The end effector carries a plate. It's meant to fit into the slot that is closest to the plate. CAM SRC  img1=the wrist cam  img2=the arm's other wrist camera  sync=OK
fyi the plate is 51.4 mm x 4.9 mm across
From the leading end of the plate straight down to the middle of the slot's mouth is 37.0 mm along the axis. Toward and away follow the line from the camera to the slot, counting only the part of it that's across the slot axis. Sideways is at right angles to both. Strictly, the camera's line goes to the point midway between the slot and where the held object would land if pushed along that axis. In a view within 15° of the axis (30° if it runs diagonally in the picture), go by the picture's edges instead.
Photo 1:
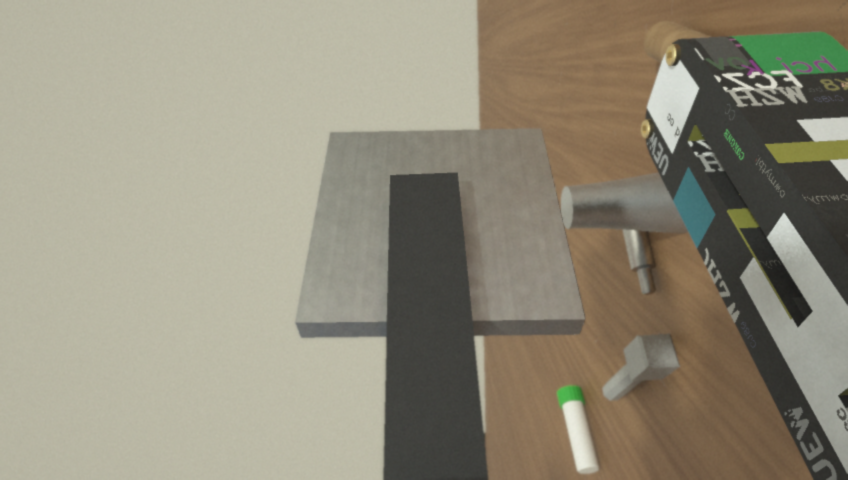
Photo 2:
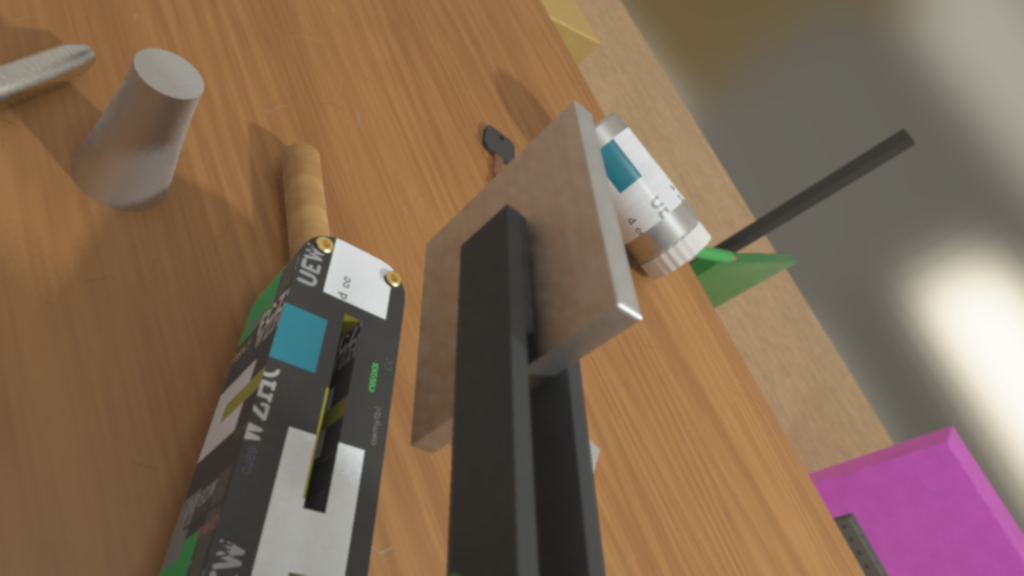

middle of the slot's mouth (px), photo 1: [739, 211]
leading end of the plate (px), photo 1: [558, 217]
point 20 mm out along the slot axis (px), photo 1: [641, 217]
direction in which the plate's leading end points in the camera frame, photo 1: [1.00, -0.01, -0.02]
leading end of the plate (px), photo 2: [428, 335]
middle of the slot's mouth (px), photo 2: [336, 403]
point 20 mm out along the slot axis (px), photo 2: [380, 368]
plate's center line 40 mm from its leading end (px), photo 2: [565, 222]
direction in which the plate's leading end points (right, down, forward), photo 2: [-0.66, 0.53, 0.54]
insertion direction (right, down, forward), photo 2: [-0.66, 0.49, 0.57]
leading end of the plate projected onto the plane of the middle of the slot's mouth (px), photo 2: [340, 403]
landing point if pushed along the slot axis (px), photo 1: [741, 206]
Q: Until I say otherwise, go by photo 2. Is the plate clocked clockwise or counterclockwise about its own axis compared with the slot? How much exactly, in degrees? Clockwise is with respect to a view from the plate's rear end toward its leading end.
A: 0 degrees
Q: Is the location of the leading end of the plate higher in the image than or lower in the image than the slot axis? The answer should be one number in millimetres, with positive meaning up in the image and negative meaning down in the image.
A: -0.8
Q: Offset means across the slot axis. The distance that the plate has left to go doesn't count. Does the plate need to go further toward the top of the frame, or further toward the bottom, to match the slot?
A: Further toward the top
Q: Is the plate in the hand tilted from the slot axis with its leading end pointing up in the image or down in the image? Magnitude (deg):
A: down, 1 degree
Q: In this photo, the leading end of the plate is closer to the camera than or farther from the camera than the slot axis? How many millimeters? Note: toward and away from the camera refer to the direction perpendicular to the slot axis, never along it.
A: farther, 0.9 mm
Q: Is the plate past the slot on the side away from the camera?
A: Yes
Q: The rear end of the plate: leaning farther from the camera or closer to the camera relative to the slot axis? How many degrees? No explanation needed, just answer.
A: farther, 3 degrees
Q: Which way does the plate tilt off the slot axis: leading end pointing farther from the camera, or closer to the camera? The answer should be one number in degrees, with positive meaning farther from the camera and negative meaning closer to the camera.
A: -3
